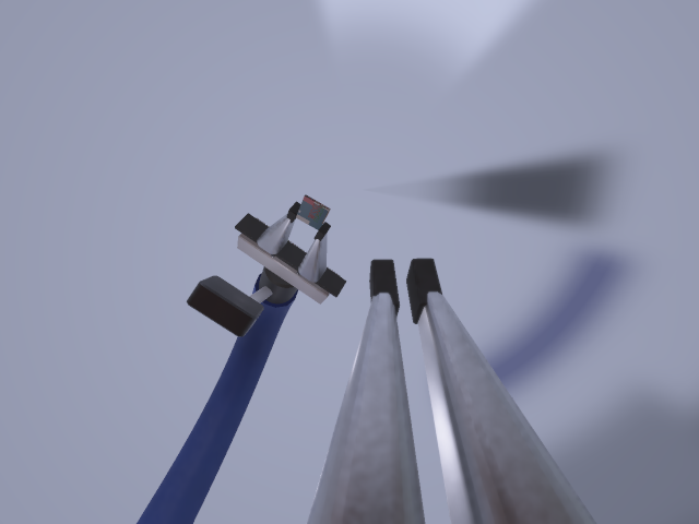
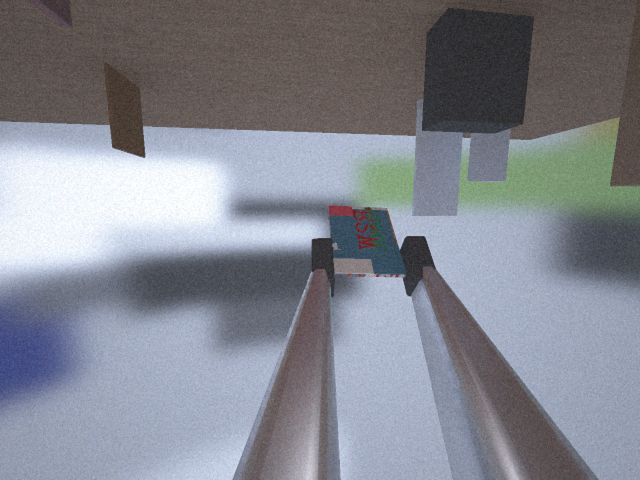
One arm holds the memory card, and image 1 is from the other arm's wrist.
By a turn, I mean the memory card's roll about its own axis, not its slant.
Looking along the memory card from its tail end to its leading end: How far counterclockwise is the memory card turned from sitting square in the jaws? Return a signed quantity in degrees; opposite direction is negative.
-6

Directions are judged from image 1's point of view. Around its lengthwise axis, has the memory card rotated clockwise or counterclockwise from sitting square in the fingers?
Counterclockwise
